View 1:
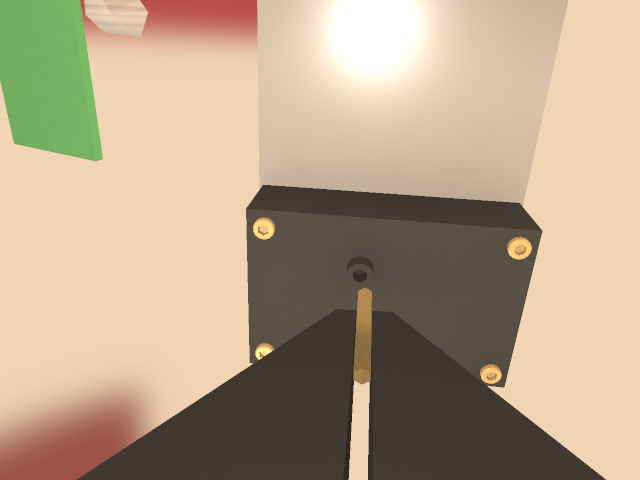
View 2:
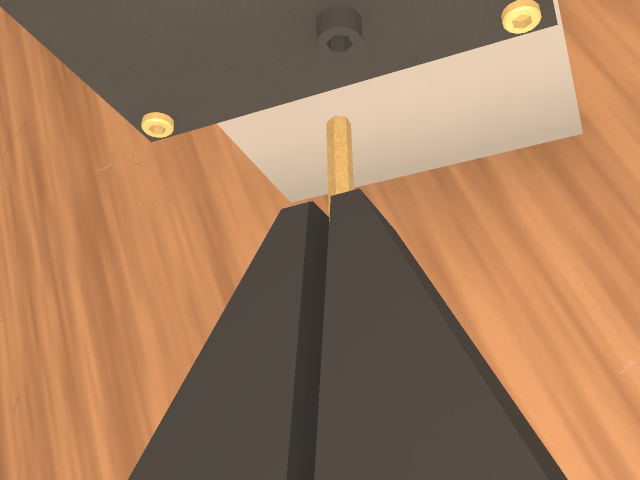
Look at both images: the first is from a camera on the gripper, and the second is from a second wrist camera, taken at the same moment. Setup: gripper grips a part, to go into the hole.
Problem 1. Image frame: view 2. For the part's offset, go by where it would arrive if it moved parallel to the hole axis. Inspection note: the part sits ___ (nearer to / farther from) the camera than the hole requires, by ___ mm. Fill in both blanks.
Farther from, 2.8 mm
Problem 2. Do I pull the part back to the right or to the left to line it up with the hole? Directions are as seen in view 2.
right
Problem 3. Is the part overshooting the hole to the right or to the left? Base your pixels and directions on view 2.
left
